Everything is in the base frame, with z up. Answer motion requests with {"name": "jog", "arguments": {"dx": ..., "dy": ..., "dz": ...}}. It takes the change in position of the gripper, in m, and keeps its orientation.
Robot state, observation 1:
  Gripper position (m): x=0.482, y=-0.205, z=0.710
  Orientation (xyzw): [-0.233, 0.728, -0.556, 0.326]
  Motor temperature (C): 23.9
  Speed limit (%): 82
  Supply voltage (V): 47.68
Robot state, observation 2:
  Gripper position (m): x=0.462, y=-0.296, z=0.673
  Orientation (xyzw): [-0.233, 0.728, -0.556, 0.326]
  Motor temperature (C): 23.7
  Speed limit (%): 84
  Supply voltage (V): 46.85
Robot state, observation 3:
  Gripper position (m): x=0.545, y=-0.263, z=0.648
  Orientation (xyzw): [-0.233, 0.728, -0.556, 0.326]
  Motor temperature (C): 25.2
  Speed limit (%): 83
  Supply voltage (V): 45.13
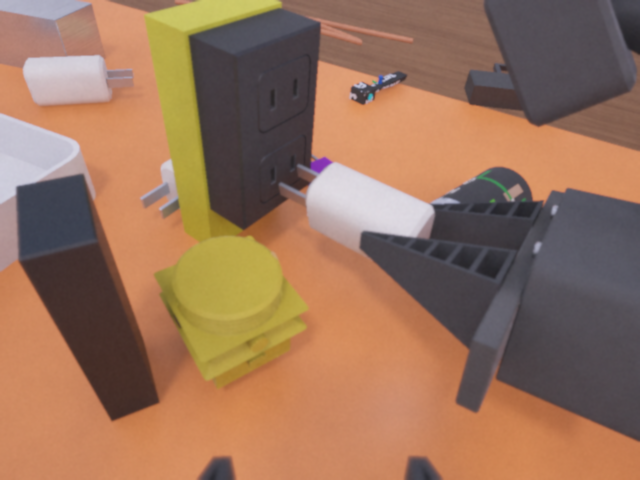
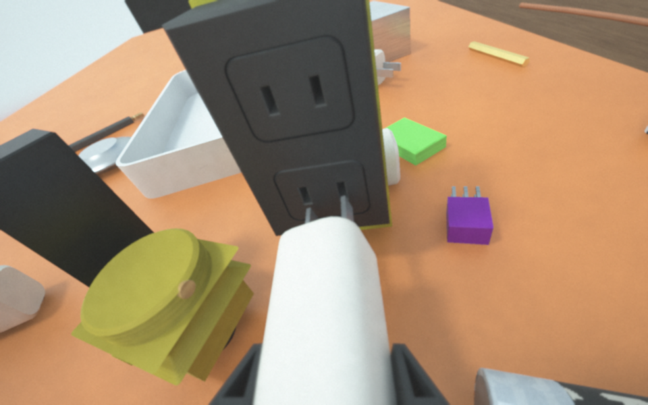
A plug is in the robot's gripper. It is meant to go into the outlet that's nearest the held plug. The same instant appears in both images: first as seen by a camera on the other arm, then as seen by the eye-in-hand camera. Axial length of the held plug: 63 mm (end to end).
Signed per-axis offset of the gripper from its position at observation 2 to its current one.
x=0.083, y=0.033, z=-0.025

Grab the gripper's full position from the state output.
x=0.545, y=-0.263, z=0.648

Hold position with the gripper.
{"name": "jog", "arguments": {"dx": 0.000, "dy": 0.000, "dz": 0.000}}
